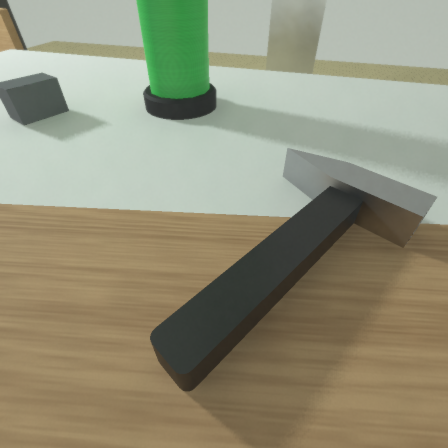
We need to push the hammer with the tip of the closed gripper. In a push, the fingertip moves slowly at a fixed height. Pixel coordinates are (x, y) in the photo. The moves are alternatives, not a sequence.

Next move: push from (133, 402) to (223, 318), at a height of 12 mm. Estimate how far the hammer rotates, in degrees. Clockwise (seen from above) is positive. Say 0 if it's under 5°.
0

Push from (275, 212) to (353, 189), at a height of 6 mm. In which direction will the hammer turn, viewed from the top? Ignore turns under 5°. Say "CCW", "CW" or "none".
CW

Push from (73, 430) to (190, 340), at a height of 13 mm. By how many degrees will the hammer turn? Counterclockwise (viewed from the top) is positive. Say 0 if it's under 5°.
0
